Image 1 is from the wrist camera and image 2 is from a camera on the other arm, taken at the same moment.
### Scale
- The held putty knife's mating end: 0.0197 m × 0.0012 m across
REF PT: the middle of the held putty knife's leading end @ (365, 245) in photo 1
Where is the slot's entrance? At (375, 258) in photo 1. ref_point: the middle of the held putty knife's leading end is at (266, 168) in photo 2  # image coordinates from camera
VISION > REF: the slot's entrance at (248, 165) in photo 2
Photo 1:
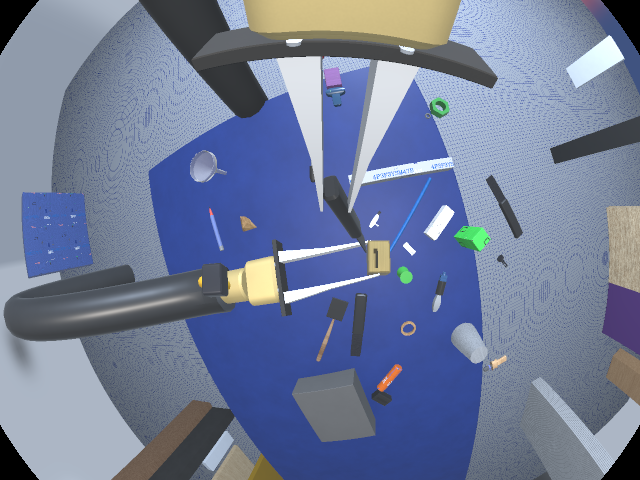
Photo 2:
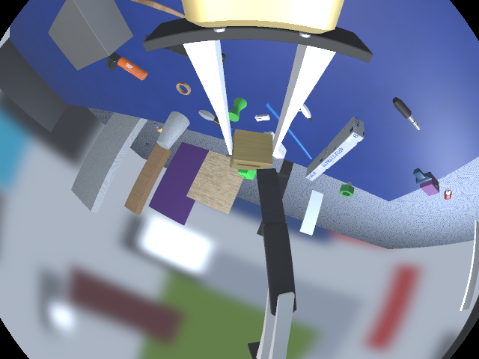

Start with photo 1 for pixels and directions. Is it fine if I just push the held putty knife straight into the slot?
Not yet. Tilt the held putty knife's tail end 13 deg right and 6 deg toward the bottom of the picture, pivoting on its tip. Roll it 7 deg clockwise, as seen from its tail end. Shift the held putty knife 12 mm right and 14 mm toward the bottom of the picture. Then push it straight in.
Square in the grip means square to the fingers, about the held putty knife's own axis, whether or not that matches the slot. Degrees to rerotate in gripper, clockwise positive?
+7°
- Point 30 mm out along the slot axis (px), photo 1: (378, 253)
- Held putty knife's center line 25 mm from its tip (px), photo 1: (361, 238)
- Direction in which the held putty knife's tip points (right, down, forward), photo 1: [0.36, 0.34, 0.87]
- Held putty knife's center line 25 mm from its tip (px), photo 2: (270, 194)
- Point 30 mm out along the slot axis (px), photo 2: (247, 195)
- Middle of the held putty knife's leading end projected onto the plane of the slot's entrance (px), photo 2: (266, 163)
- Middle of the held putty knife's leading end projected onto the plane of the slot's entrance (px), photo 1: (365, 246)
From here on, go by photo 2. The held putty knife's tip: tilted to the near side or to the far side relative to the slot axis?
Far side
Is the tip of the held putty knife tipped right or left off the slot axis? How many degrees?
Left, 9 deg
